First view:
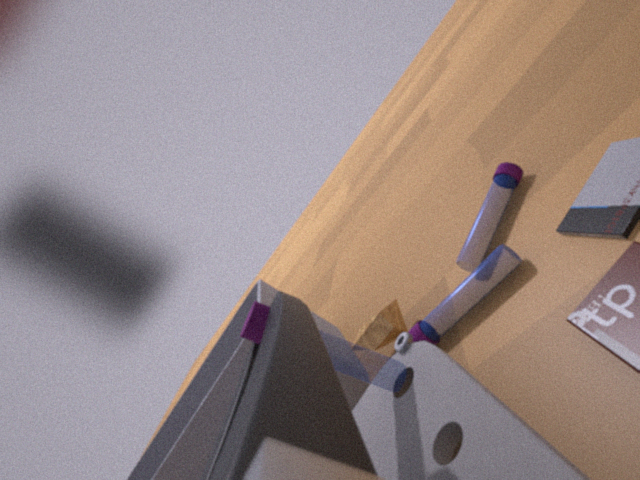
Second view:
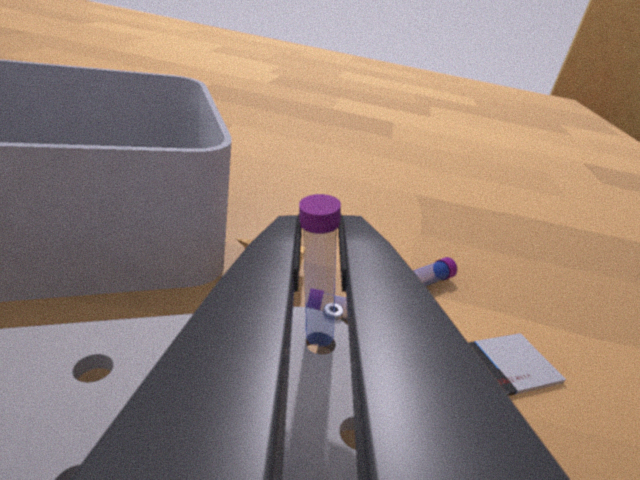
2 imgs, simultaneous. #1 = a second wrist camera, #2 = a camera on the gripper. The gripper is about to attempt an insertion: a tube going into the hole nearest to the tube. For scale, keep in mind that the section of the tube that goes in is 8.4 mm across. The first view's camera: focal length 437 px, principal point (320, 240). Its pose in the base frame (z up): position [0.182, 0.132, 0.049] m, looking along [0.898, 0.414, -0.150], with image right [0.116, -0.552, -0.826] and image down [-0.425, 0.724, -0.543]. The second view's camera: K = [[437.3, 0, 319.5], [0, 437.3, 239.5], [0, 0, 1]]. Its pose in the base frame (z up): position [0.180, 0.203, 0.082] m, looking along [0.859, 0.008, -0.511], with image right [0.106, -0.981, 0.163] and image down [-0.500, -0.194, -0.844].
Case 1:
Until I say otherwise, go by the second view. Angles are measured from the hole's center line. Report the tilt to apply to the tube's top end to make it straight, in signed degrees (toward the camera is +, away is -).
-4.6°
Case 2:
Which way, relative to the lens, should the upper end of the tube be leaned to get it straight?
Away from the lens
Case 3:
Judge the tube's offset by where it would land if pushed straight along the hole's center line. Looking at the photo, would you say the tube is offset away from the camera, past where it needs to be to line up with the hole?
Yes
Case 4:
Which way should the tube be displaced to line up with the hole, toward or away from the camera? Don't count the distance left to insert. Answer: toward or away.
toward
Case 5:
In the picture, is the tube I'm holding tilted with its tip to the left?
No
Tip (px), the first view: (399, 378)
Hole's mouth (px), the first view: (403, 382)
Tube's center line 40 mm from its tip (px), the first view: (266, 326)
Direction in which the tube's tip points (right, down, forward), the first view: [0.91, 0.39, 0.15]
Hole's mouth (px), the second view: (320, 342)
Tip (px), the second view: (319, 337)
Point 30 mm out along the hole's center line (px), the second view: (339, 259)
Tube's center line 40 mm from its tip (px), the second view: (319, 223)
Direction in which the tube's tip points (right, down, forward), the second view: [0.00, 0.83, 0.56]
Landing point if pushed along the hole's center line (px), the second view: (319, 339)
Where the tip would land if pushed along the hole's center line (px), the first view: (401, 379)
